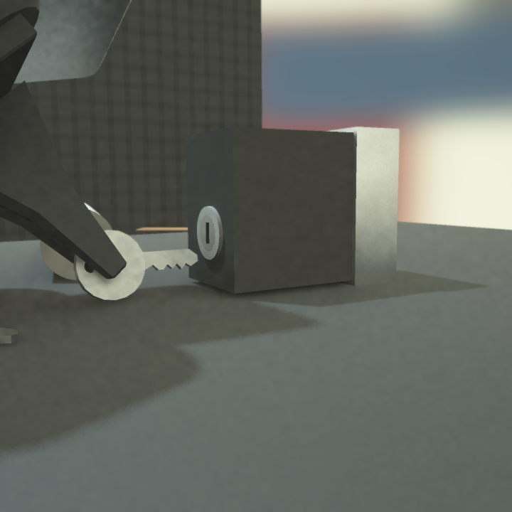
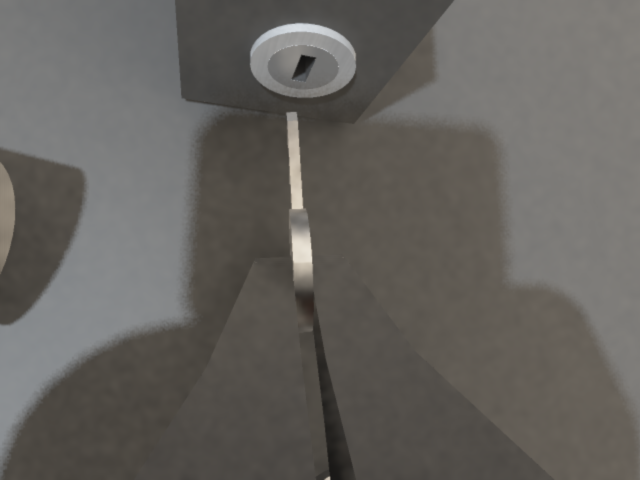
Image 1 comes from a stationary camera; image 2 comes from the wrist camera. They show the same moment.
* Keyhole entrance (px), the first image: (207, 233)
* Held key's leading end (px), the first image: (196, 258)
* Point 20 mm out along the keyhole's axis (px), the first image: (153, 236)
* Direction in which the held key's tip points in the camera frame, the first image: [0.84, -0.07, 0.54]
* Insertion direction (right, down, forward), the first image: [0.87, -0.07, 0.48]
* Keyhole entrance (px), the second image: (303, 68)
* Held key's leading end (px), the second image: (291, 114)
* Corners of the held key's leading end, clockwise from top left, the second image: (286, 112), (296, 112), (296, 117), (286, 117)
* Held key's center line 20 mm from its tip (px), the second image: (296, 212)
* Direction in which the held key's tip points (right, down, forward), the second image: [-0.06, -0.99, 0.15]
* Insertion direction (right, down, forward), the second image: [-0.01, -0.99, 0.17]
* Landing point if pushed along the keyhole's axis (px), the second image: (291, 94)
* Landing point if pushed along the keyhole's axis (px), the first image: (207, 257)

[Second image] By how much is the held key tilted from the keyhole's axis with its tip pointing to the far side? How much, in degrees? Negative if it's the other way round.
-1

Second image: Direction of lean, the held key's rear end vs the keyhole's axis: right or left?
Right

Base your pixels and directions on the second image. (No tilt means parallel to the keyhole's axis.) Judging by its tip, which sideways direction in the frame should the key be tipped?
Right

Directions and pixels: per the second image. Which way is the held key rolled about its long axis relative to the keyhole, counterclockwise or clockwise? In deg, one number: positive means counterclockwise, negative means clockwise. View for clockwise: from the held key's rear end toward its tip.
+12

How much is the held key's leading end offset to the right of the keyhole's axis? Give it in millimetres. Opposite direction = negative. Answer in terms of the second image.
-2.2

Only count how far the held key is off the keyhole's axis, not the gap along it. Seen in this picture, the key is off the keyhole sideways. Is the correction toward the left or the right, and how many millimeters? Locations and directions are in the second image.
Toward the right, 2.2 mm

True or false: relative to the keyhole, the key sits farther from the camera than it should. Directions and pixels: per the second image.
True
